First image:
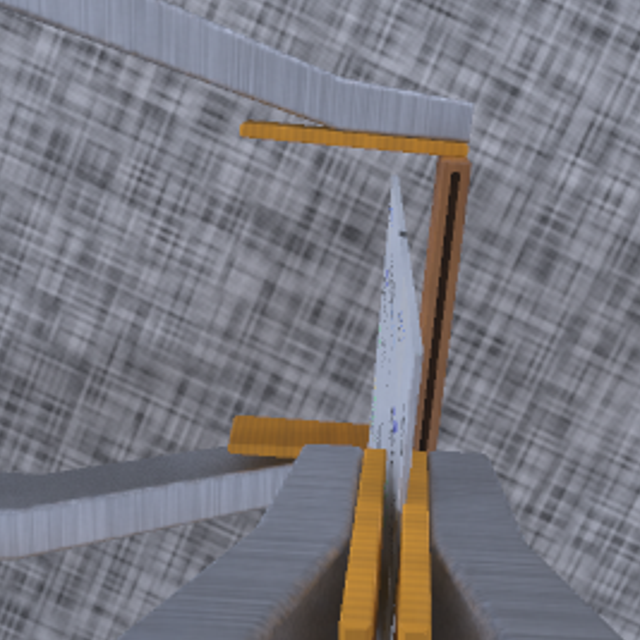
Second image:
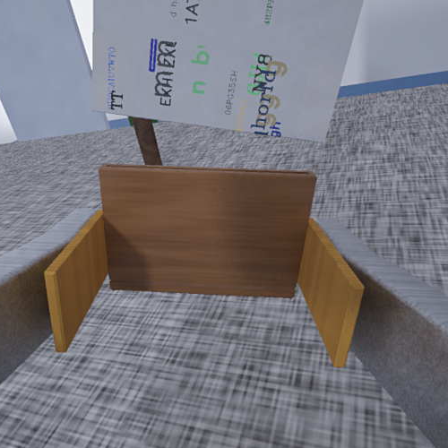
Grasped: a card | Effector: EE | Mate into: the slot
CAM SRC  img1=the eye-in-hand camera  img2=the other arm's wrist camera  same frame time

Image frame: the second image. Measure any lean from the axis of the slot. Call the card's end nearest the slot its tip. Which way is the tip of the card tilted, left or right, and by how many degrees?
Left, 5.8 degrees

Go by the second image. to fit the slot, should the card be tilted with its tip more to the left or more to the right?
right

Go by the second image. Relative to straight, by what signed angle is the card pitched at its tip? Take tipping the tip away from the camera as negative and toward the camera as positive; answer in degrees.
+3.0°

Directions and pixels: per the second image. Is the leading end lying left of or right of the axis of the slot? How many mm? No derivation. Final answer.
0 mm

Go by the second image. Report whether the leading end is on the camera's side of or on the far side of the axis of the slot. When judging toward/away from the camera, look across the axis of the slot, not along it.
Camera's side
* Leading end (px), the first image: [380, 339]
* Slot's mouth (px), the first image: [437, 329]
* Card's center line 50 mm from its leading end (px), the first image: [384, 460]
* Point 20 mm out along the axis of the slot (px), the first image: [439, 354]
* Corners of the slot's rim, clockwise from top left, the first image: [451, 176], [460, 177], [425, 466], [417, 465]
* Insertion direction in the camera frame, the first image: [0.05, -0.41, 0.91]
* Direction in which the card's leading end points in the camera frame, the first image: [0.00, -0.50, 0.86]
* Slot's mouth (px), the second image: [206, 169]
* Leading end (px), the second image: [208, 127]
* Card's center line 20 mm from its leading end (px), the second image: [222, 27]
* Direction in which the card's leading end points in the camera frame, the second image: [-0.13, 0.88, 0.45]
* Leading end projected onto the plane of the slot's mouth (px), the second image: [206, 181]
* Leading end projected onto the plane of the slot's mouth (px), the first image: [382, 324]

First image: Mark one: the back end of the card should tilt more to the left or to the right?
left

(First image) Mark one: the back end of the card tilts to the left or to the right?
right

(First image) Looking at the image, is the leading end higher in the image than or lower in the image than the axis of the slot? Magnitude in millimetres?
Higher, 1 mm

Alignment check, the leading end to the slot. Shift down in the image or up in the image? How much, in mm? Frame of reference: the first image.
Down, 1 mm
